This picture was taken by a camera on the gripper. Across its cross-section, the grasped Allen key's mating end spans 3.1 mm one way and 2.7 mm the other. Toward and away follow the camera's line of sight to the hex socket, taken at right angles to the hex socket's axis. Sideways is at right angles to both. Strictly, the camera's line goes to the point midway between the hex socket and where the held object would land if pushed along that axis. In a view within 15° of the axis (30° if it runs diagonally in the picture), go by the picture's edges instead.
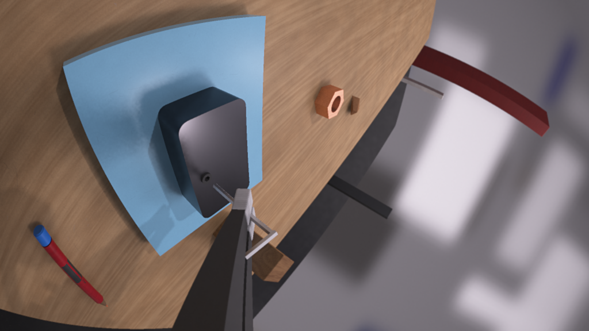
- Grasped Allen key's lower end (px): (214, 185)
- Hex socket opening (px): (207, 179)
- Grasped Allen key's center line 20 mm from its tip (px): (235, 203)
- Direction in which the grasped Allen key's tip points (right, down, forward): [-0.74, -0.41, 0.53]
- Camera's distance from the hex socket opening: 14.0 cm
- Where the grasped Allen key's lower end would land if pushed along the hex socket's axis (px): (207, 178)
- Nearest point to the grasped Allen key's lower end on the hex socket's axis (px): (214, 185)
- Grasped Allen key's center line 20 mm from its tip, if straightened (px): (237, 204)
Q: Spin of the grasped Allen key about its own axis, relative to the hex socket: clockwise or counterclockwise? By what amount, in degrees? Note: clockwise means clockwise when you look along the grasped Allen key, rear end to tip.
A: Hard to tell from this view: probably between 53° clockwise and 16° counterclockwise. I'd look again from closer, or from another side.
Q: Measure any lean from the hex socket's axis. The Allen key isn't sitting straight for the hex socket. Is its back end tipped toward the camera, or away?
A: Toward
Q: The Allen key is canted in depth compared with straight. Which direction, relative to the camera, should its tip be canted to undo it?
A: Toward the camera
